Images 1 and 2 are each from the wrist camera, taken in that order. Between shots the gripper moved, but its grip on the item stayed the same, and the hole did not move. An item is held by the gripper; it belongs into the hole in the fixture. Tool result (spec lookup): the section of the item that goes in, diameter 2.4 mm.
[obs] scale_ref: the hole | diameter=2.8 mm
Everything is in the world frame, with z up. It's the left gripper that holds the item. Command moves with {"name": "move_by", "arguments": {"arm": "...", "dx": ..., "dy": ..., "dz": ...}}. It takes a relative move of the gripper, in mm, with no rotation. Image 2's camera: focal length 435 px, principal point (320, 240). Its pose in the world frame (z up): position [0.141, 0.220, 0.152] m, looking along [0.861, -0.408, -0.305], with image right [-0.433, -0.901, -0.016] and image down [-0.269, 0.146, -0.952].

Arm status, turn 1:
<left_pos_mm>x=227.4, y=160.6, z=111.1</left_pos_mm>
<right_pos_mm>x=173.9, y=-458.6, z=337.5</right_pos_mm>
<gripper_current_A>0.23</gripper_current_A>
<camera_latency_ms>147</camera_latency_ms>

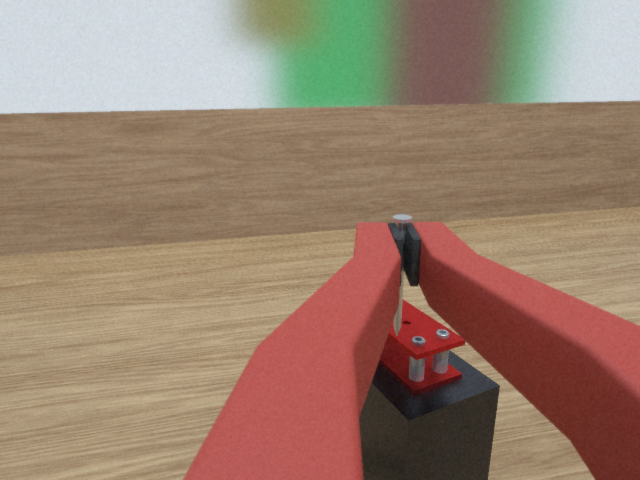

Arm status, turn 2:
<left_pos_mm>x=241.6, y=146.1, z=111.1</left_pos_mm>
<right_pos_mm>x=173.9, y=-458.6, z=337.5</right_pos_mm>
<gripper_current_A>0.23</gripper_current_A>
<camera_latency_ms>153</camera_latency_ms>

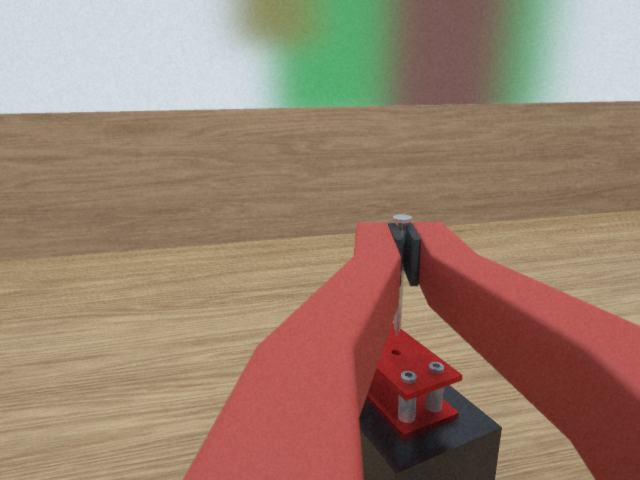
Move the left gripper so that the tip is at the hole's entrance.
{"name": "move_by", "arguments": {"arm": "left", "dx": 0.0, "dy": 0.0, "dz": -5.8}}
